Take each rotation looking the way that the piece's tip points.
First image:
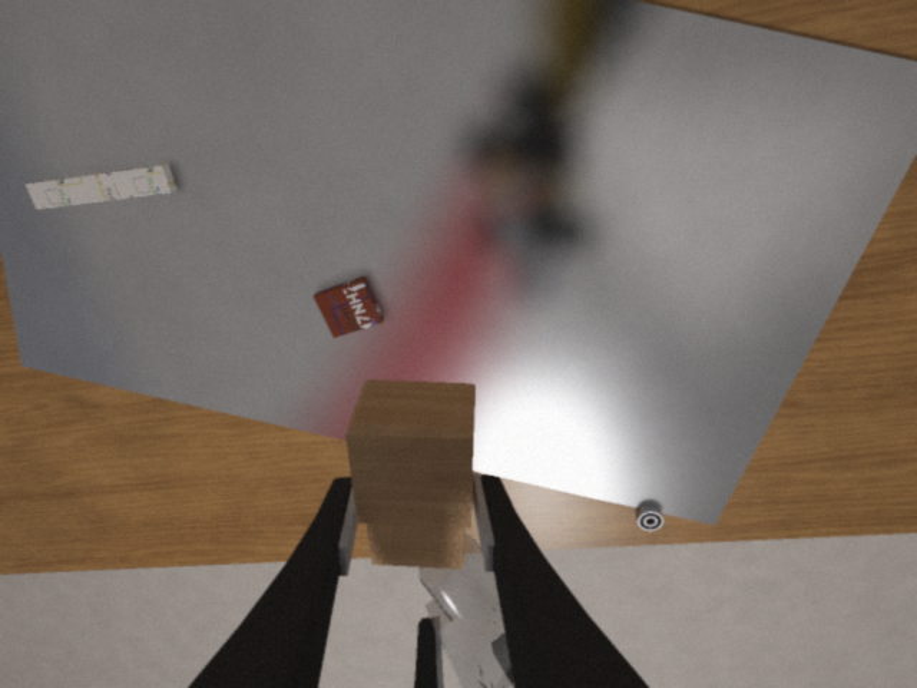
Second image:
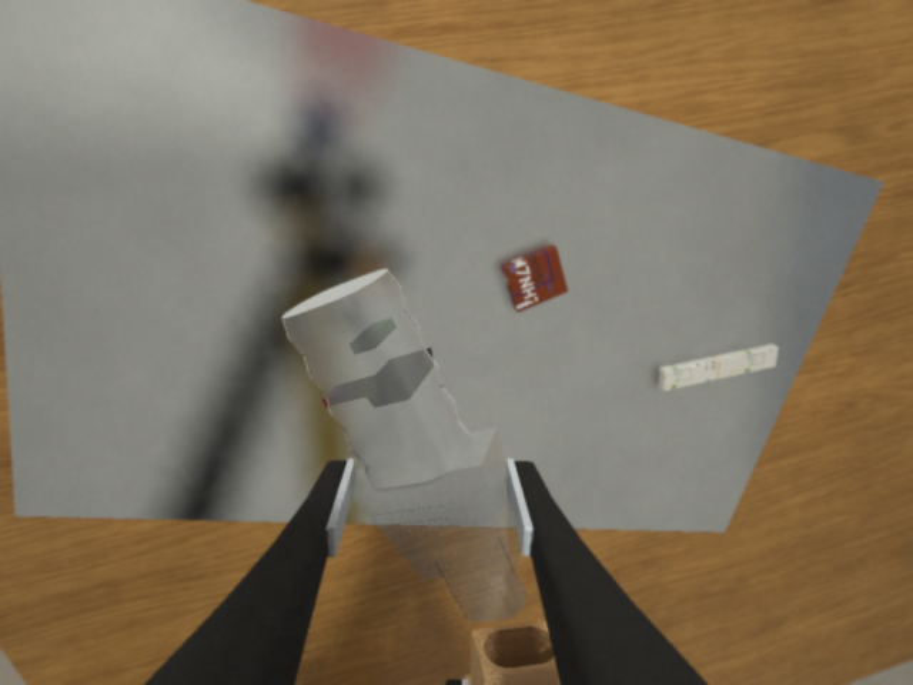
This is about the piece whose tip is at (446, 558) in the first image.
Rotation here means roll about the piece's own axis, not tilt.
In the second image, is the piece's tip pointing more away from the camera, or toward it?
away
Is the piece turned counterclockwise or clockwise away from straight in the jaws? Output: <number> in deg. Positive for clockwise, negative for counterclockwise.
22
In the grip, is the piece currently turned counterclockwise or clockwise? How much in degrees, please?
clockwise, 22°
